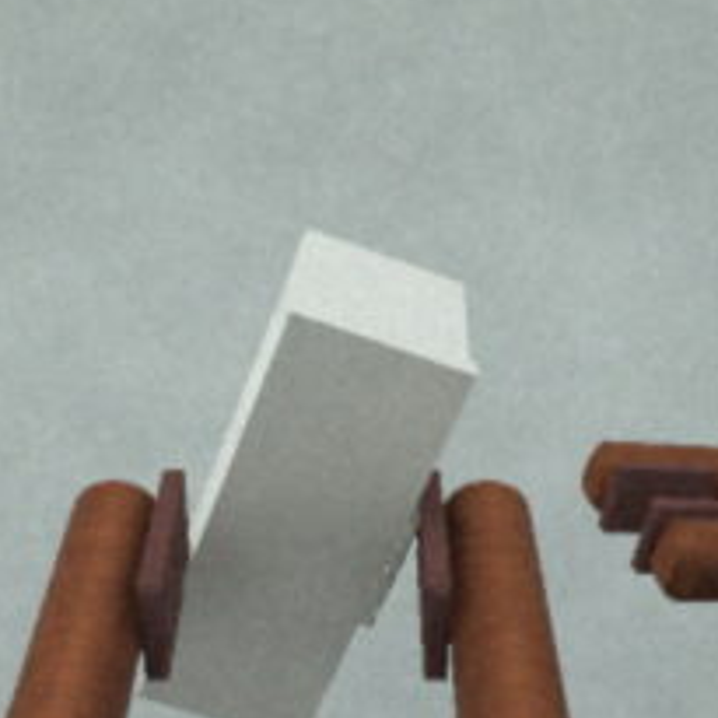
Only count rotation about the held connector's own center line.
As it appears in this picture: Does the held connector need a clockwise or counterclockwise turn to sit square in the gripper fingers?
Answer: counterclockwise
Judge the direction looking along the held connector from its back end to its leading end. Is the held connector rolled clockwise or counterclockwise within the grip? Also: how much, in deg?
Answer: 20 deg clockwise
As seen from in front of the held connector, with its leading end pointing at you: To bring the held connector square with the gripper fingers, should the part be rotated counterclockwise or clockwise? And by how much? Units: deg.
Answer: 20 deg clockwise
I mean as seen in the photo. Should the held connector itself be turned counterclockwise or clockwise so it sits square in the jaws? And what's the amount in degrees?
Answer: 20 deg counterclockwise
